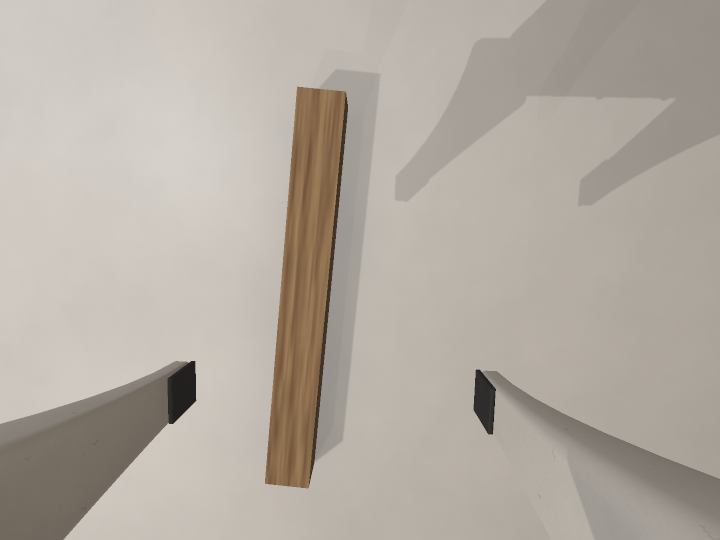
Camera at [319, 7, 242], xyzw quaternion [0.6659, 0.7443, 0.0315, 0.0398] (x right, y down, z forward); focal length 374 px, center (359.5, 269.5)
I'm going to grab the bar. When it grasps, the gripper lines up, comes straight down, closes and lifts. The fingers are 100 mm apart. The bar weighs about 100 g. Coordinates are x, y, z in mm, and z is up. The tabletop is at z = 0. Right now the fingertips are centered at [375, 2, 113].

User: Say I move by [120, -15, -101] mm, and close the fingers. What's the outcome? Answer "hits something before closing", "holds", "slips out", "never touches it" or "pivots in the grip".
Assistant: never touches it

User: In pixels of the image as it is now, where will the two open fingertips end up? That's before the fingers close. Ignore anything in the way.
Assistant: [230, 491] and [381, 497]

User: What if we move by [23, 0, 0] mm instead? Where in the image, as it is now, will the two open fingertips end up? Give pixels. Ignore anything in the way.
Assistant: [192, 441] and [465, 450]

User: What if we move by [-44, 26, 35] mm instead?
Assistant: [244, 280] and [639, 291]

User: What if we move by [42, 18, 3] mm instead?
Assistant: [235, 500] and [510, 510]

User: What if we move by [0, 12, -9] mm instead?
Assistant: [237, 375] and [498, 383]
